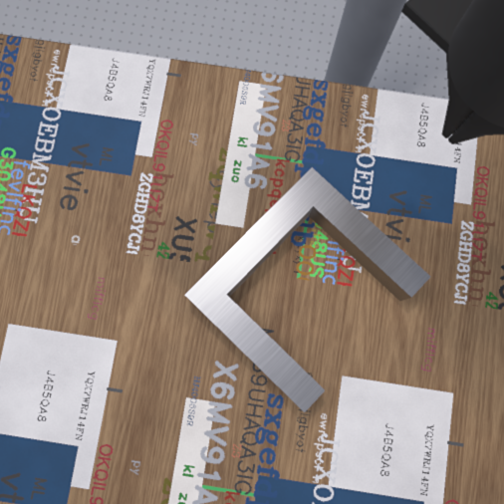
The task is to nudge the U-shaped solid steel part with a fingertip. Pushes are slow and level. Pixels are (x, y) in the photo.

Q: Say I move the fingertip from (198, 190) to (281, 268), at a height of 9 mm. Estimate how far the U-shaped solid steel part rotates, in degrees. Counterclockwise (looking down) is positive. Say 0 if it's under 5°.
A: 0
